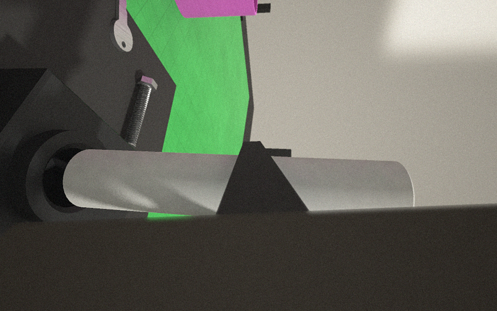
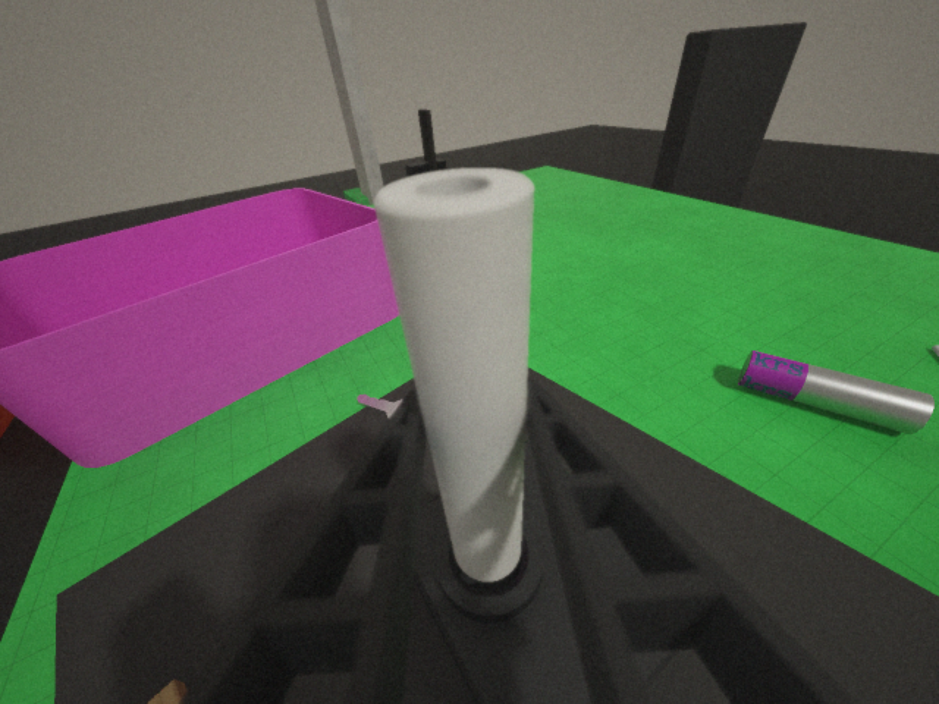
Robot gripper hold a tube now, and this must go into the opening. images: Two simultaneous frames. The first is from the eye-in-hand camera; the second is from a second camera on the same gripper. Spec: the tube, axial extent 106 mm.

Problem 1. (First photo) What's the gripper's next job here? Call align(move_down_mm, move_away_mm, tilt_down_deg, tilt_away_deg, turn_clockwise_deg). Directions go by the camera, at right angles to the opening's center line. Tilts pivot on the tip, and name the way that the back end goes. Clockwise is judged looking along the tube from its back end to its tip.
align(0.2, 0.1, 0, 0, 0)

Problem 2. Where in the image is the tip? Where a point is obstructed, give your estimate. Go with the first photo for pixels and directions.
(89, 177)

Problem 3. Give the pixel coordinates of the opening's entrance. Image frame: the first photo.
(77, 177)

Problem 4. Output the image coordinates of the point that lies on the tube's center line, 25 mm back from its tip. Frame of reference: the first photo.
(152, 181)

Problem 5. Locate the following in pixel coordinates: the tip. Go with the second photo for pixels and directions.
(487, 544)

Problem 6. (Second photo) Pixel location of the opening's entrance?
(488, 551)

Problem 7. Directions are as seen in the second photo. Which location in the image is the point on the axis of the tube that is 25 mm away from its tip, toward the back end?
(483, 503)

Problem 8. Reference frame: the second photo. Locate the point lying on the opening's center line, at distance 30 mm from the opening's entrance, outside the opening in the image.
(484, 503)

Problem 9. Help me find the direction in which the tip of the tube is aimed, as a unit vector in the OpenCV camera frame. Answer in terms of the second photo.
[0.08, 0.77, 0.63]

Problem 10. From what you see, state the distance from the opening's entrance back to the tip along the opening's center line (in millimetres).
5.2 mm

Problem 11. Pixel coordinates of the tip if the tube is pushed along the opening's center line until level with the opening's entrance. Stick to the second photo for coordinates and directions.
(487, 552)

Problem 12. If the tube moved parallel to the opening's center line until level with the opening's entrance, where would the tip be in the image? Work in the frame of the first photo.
(77, 177)
